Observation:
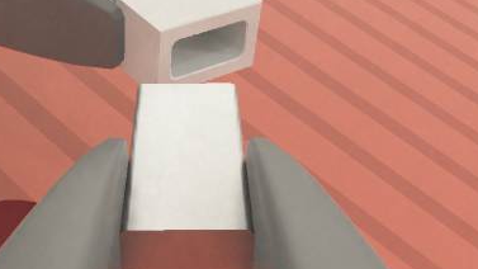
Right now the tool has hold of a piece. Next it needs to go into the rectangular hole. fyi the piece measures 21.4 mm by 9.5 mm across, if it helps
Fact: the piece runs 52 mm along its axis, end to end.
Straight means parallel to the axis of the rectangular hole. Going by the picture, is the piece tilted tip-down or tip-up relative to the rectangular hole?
tip-up
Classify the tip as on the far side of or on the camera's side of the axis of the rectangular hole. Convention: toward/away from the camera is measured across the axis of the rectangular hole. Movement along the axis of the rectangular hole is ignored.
Camera's side
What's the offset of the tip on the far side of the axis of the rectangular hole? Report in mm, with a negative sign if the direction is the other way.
-13.4
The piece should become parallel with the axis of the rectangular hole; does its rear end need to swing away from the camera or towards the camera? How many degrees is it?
Away, 32°
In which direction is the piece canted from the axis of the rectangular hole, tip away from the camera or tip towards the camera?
Away
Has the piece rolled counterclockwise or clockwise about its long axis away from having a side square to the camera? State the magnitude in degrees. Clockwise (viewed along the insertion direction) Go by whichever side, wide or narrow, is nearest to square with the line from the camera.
0°
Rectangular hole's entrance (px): [209, 49]
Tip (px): [187, 103]
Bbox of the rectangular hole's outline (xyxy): [170, 19, 248, 80]
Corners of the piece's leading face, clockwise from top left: [136, 83], [237, 83], [235, 122], [138, 123]
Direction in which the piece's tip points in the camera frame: [0.00, -0.58, 0.81]
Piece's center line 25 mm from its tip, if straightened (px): [260, 167]
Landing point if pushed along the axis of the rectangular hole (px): [145, 67]
